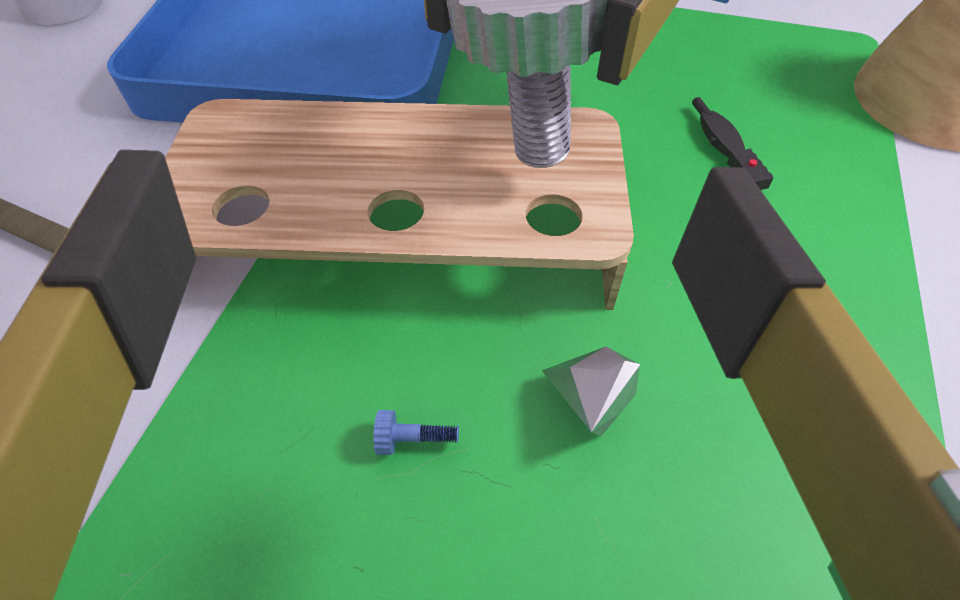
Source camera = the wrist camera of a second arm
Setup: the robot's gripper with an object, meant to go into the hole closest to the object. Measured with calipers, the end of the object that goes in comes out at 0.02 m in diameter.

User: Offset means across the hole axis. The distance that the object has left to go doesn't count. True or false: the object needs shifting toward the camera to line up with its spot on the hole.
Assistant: True

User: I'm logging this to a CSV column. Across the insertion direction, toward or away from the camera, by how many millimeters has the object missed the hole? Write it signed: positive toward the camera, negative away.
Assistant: -13.5

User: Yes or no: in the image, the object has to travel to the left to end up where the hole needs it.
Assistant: No

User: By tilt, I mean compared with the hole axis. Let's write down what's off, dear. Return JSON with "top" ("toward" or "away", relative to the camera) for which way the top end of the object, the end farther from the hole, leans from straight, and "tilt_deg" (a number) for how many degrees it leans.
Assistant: {"top": "toward", "tilt_deg": 3.8}

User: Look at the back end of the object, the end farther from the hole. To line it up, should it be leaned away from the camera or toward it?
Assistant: Away

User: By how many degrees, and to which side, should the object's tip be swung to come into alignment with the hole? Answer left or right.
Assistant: 6.4 degrees, left

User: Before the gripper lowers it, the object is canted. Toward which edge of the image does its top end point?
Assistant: Left
